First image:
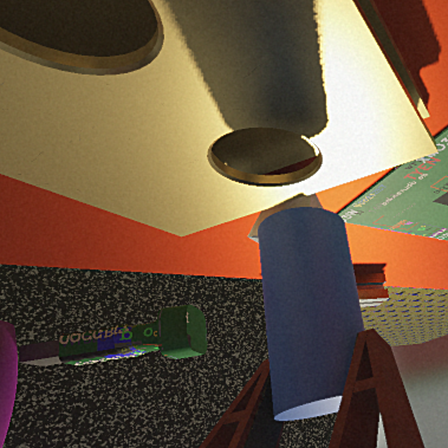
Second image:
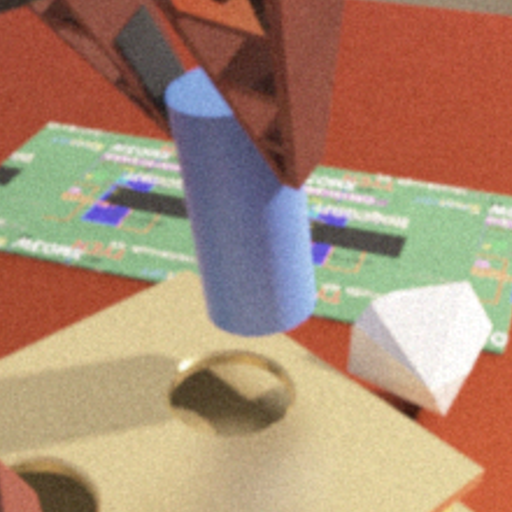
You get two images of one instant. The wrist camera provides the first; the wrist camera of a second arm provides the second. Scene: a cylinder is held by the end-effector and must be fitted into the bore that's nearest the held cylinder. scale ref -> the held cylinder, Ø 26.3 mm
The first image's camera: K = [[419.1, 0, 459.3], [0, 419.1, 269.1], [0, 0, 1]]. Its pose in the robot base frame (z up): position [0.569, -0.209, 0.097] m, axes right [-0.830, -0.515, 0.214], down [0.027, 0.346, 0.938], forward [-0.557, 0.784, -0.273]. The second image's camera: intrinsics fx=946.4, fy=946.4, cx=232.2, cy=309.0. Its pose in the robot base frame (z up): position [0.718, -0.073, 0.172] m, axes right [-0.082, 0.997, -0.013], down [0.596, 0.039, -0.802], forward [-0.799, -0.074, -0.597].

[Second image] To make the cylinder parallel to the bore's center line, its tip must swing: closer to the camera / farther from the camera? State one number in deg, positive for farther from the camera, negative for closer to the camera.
-1
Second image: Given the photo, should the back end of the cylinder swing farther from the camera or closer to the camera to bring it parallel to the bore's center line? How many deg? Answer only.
1 degree farther
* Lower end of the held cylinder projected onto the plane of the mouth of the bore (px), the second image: (259, 366)
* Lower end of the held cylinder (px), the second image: (260, 302)
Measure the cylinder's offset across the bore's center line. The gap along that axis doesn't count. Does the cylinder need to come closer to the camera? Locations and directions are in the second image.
Yes.
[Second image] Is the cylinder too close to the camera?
No.
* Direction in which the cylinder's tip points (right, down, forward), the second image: [0.13, 0.79, 0.60]
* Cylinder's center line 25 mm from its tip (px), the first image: (313, 303)
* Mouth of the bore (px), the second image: (230, 390)
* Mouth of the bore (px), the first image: (268, 160)
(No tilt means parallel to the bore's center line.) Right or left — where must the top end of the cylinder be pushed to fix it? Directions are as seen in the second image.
It must be pushed to the right.
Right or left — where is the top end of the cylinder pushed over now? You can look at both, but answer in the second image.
It is pushed over to the left.
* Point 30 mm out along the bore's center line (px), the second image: (228, 290)
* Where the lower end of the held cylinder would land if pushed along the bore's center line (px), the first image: (296, 175)
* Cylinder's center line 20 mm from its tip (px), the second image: (250, 232)
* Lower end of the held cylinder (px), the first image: (303, 230)
